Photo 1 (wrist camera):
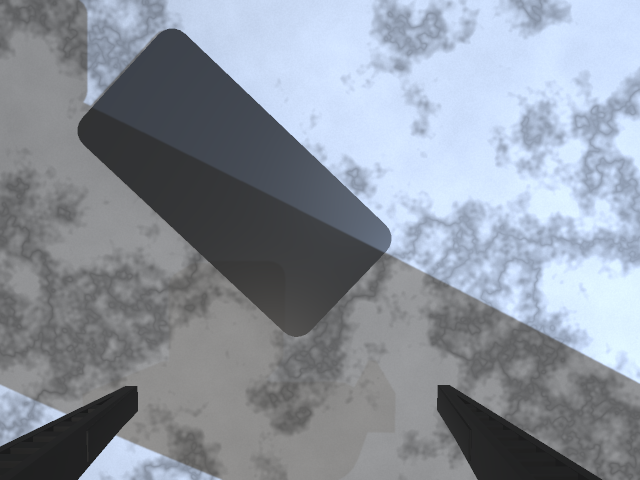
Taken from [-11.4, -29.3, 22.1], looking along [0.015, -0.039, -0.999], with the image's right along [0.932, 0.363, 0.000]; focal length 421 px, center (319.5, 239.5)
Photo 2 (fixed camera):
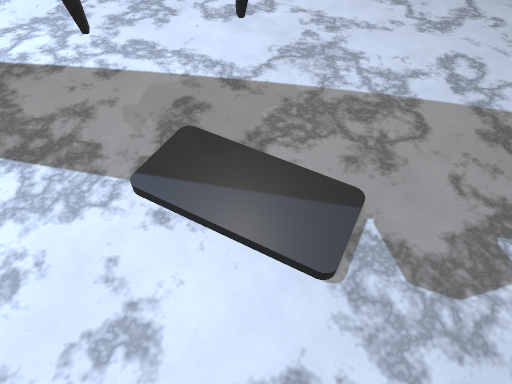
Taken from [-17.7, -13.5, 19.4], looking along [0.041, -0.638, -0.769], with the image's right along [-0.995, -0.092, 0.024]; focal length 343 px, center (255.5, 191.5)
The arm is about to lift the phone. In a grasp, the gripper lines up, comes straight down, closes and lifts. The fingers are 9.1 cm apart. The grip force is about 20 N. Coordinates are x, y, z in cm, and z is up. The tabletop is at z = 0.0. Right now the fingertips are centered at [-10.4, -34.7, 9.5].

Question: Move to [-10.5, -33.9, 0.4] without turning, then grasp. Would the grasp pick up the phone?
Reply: No.

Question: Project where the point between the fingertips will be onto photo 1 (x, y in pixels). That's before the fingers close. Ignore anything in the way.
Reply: [304, 310]

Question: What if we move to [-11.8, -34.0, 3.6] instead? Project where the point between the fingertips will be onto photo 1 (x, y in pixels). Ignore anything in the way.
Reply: [272, 317]

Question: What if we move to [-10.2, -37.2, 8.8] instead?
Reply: [268, 461]

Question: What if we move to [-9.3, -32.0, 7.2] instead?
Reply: [347, 314]

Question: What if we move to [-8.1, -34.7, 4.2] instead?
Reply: [346, 365]

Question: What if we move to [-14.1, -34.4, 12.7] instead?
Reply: [130, 388]

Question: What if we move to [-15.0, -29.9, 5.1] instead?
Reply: [231, 202]
